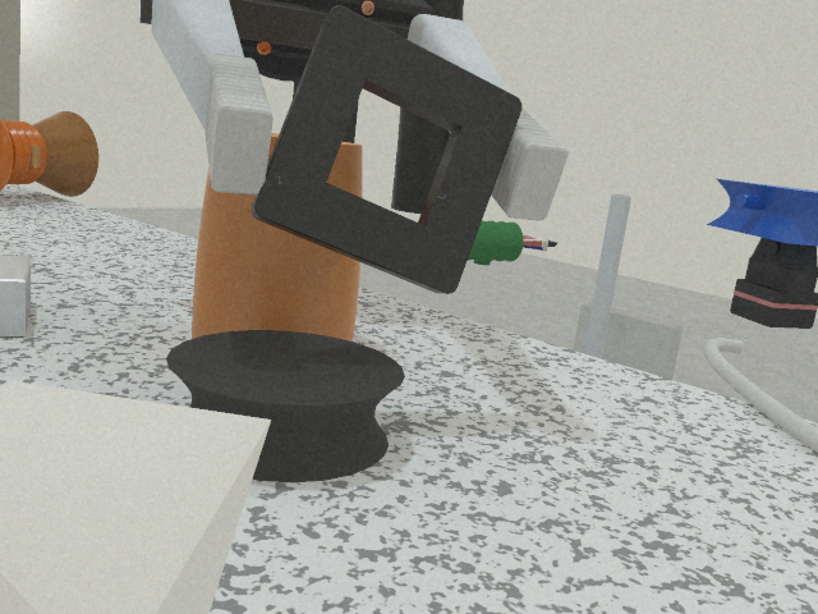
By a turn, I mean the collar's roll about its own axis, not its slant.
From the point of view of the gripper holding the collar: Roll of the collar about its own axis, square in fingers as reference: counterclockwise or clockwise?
counterclockwise
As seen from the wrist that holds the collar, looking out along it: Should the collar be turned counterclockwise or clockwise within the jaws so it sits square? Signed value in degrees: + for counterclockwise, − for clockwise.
-18
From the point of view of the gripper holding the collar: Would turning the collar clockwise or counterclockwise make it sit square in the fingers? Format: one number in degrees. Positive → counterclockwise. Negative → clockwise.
-18
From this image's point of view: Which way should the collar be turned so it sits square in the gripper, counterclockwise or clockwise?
counterclockwise
